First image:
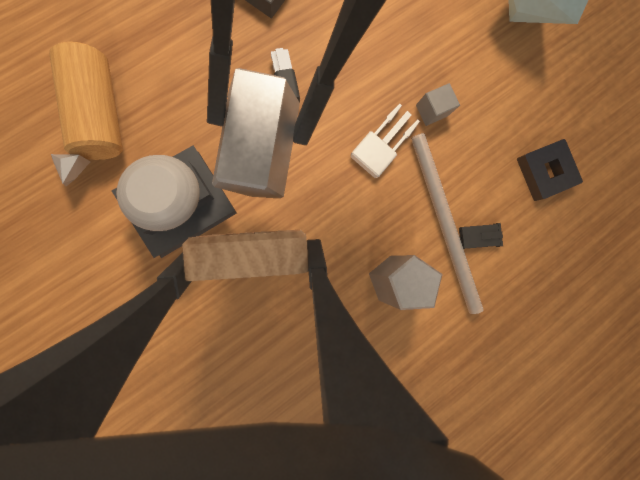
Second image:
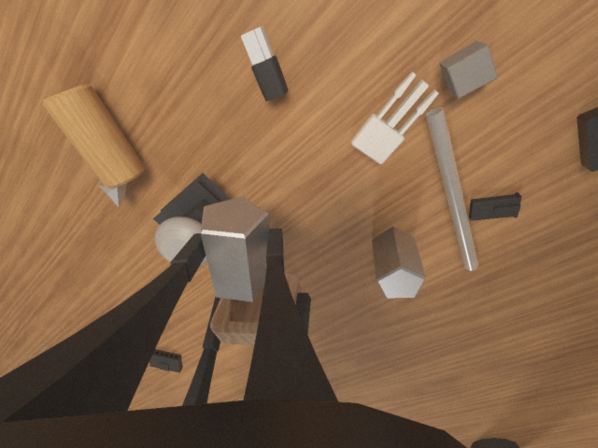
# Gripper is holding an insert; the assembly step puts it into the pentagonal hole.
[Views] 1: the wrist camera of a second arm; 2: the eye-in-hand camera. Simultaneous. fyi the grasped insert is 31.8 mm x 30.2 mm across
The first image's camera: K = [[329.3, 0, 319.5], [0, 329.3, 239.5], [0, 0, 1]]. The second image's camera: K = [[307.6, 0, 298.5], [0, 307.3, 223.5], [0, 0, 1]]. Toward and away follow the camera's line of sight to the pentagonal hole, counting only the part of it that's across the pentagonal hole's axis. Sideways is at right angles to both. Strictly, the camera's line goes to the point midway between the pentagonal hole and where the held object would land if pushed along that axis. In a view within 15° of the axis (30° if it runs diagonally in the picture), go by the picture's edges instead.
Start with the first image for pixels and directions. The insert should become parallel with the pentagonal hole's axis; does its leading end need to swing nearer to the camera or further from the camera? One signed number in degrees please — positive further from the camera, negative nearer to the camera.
+3

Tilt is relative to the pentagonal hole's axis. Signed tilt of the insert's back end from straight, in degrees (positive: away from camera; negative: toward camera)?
+3°

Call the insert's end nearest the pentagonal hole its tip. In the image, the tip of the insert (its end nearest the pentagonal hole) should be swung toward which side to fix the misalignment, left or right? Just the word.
right
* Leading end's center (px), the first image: (246, 191)
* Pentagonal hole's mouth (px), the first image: (249, 233)
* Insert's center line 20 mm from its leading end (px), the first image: (254, 145)
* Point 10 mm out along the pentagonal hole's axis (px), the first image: (247, 209)
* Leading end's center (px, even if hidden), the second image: (242, 281)
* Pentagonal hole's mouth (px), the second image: (252, 300)
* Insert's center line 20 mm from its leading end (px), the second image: (238, 254)
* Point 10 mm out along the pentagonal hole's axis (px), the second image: (247, 289)
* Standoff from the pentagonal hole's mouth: 18.1 mm
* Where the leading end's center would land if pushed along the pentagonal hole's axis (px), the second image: (252, 300)
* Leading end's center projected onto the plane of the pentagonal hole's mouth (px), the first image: (248, 233)
